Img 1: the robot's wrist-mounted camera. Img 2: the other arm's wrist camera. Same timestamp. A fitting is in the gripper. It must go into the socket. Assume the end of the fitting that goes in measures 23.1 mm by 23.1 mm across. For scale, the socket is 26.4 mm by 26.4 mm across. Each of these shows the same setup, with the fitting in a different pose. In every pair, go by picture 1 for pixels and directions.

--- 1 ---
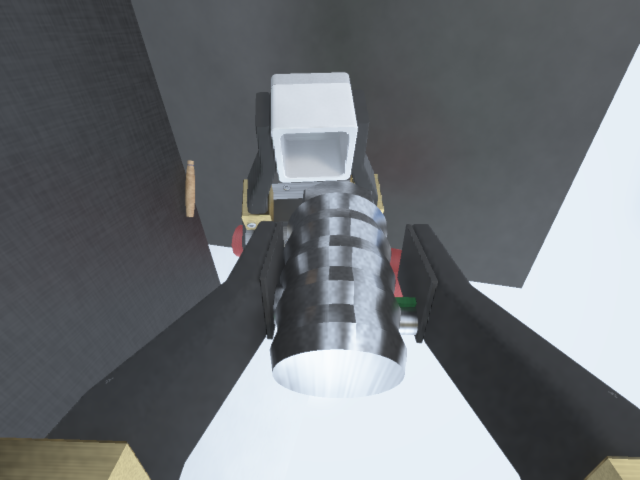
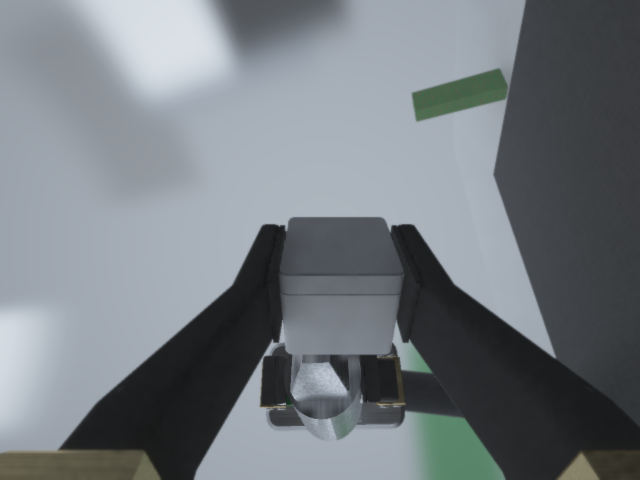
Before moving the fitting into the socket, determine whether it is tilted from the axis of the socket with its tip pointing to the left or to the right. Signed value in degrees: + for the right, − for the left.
4
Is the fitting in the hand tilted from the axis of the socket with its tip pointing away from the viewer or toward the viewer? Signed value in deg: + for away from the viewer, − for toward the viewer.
16
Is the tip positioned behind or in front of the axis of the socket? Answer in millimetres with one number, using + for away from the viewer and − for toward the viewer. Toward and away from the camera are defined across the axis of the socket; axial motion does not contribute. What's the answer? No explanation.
-1
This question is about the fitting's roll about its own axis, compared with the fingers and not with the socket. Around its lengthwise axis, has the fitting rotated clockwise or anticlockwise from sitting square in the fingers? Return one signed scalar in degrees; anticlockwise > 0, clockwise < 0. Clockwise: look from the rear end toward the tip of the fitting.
-1
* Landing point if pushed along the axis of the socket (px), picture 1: [332, 154]

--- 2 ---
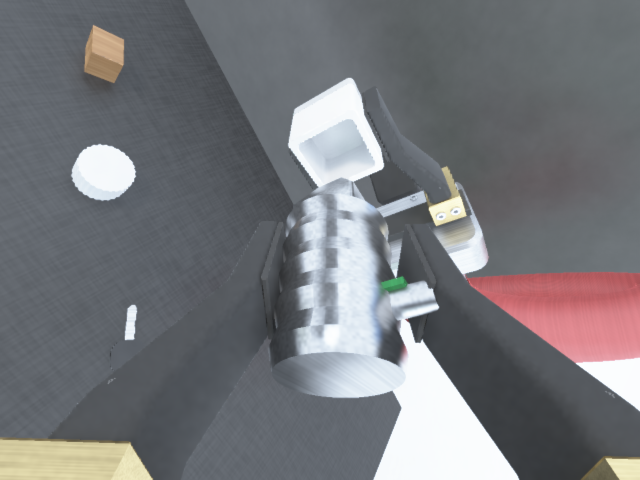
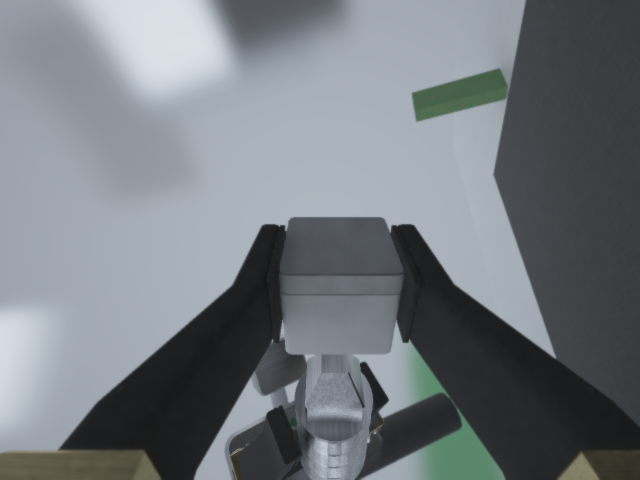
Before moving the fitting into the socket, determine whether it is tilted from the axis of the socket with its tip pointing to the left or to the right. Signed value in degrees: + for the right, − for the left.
0
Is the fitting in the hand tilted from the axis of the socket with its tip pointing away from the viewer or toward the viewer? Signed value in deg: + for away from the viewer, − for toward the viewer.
0
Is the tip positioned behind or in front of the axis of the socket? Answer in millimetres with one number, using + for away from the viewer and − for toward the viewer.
-1
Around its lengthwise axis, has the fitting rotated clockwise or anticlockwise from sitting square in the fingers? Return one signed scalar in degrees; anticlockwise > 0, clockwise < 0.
30
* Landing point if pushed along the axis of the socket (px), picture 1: [335, 154]

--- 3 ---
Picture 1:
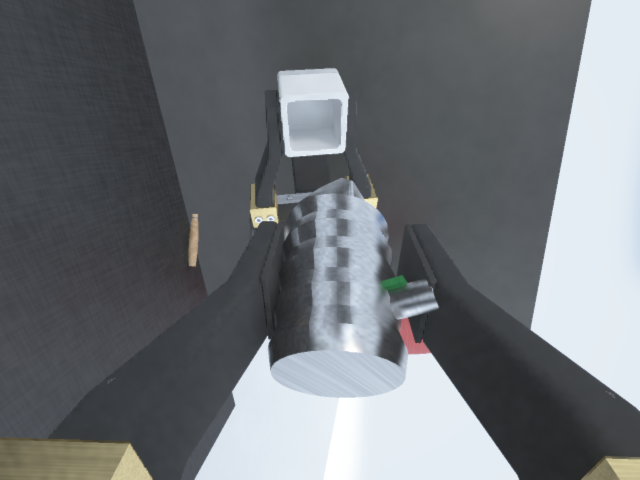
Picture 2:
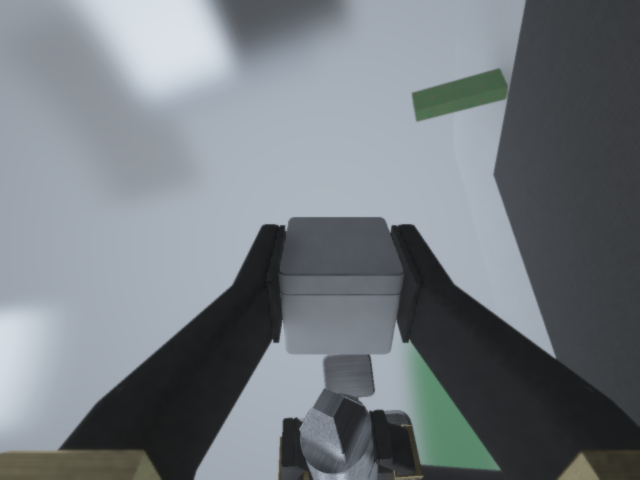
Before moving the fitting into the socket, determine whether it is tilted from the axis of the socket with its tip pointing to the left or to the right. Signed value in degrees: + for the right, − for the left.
9
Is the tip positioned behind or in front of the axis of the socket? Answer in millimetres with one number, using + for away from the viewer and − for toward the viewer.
-1
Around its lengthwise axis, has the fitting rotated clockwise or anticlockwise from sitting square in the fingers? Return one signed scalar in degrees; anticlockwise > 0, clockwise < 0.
31
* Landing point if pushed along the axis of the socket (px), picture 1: [319, 124]

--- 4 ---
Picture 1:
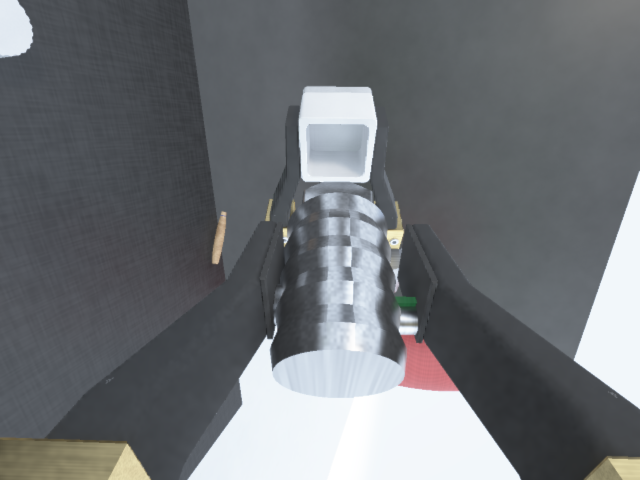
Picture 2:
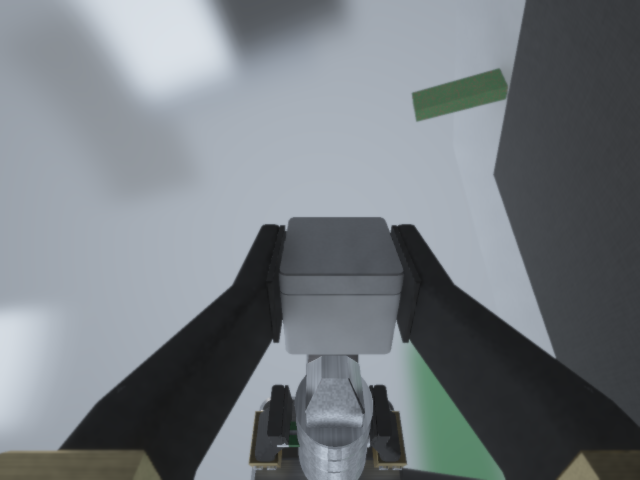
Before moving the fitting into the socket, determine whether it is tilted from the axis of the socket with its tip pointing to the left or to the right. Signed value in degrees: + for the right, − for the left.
0
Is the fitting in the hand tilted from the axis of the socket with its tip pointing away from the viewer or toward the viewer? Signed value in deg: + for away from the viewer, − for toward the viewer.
0
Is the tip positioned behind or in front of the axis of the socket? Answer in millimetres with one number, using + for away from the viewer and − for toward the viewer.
0
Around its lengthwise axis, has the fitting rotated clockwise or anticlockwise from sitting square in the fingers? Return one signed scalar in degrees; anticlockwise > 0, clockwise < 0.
0
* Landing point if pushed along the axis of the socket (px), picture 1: [336, 152]

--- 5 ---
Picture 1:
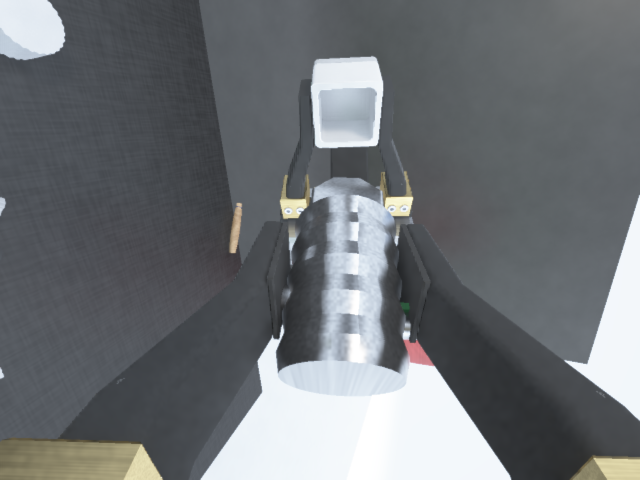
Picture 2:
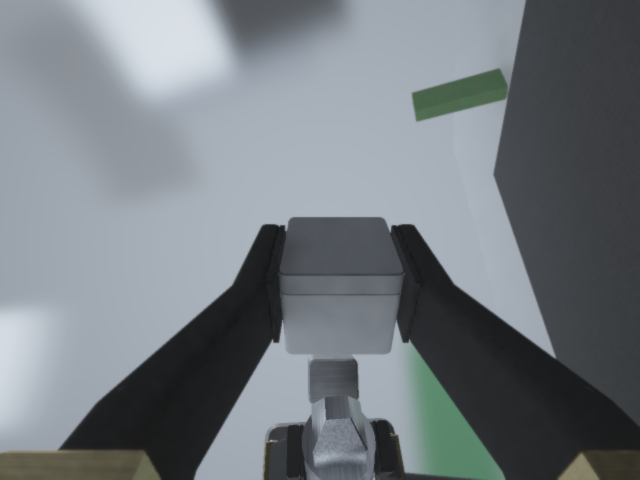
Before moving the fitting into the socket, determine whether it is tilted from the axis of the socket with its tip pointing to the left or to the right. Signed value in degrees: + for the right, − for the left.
3
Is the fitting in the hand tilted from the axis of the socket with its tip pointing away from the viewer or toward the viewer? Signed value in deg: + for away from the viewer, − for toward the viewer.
-4
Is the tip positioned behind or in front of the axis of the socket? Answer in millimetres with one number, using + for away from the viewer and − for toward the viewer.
2
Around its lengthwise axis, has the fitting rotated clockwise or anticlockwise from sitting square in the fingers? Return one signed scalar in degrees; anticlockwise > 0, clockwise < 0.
0
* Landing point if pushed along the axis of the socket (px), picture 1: [343, 122]
